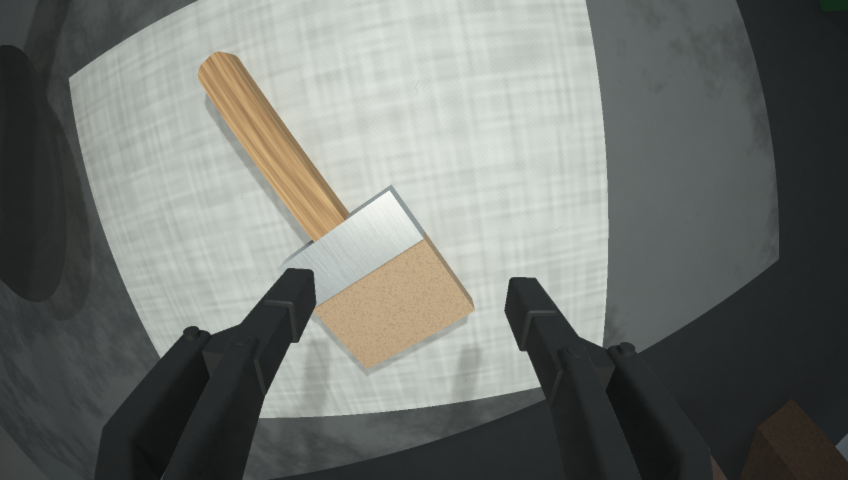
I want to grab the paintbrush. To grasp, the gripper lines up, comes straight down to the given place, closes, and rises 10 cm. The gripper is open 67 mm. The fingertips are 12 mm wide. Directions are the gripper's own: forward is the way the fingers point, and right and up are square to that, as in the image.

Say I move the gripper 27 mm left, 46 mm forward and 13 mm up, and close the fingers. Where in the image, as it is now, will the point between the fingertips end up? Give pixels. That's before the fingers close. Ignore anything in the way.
(353, 214)

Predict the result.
It's held firmly, and lifts cleanly.

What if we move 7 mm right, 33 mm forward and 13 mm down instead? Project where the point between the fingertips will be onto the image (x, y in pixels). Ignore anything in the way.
(427, 283)

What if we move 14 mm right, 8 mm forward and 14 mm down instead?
(446, 317)

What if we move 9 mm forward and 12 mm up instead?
(412, 251)
